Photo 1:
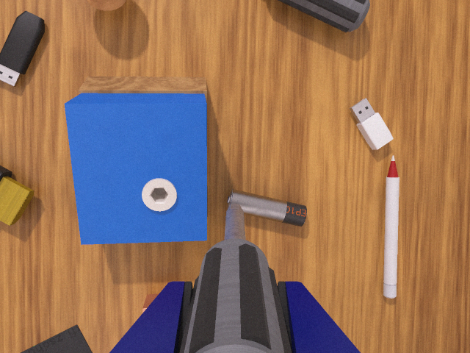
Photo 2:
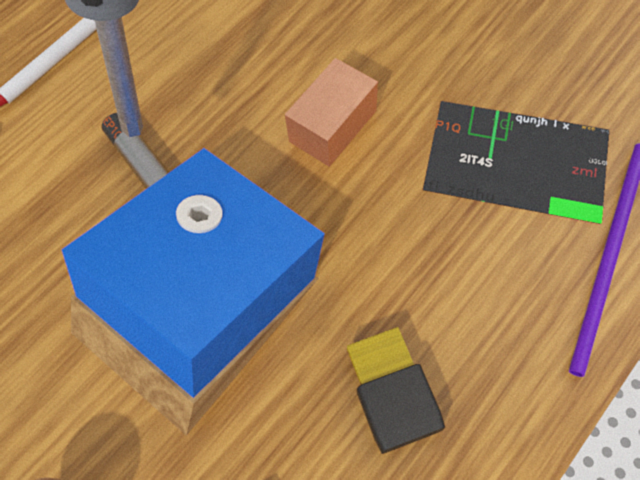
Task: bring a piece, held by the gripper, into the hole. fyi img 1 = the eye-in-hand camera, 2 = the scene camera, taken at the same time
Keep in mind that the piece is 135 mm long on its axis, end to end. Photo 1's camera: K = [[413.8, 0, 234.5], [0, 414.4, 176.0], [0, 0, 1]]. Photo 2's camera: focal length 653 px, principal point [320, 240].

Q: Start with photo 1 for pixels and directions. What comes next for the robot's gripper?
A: Tilt the piece's back end 6 degrees right and 8 degrees to the far side, pivoting on its leading end. Shift the piece 39 mm left and 3 mm to the near side. Then slide it straight in.
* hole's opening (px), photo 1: [159, 195]
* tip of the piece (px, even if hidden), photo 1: [234, 211]
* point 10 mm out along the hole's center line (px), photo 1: [158, 202]
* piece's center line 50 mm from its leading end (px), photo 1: [234, 246]
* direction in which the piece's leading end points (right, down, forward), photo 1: [0.00, -0.20, 0.98]
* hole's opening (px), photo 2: [199, 212]
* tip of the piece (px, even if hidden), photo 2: [132, 129]
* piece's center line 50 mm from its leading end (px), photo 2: [113, 44]
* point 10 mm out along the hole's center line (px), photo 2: [199, 197]
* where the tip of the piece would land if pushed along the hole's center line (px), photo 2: [136, 161]
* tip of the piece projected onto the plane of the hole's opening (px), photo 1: [231, 196]
